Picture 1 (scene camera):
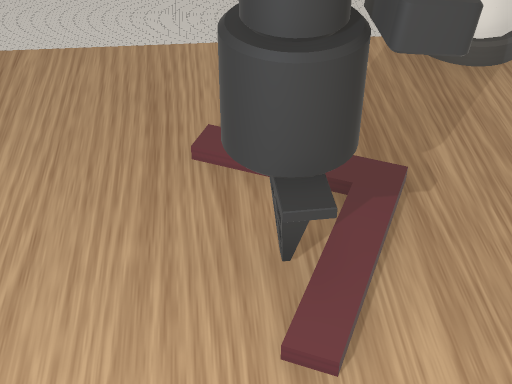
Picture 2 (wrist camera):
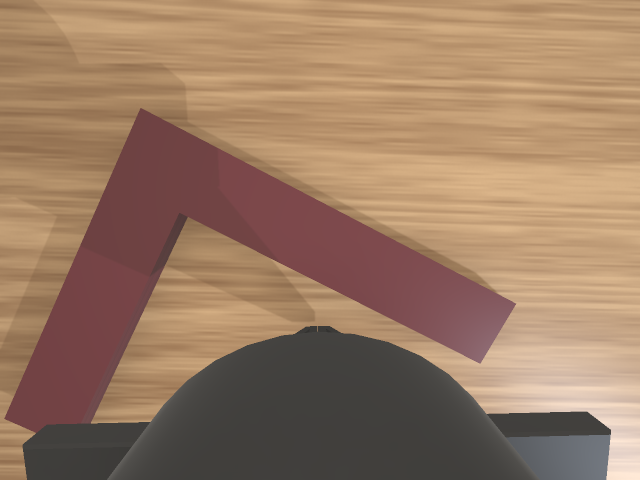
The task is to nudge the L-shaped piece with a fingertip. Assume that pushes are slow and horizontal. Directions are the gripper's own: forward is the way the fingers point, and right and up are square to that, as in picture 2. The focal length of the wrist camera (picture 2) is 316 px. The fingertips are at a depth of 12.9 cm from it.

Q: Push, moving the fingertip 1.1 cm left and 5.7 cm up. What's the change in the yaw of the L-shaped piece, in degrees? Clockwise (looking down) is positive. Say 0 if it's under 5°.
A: -21

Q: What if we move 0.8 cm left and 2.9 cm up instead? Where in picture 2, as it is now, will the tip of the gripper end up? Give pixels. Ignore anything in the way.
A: (297, 262)
